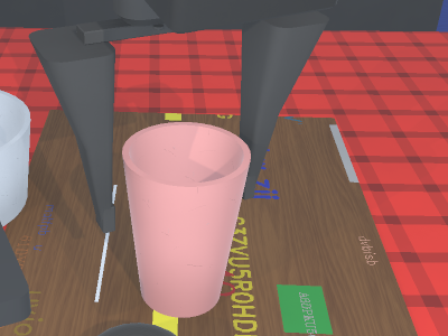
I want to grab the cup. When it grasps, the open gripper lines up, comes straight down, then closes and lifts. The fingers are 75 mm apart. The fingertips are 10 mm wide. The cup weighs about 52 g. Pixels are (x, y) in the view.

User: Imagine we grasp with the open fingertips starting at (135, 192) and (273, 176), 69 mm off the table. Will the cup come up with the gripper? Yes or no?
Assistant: No
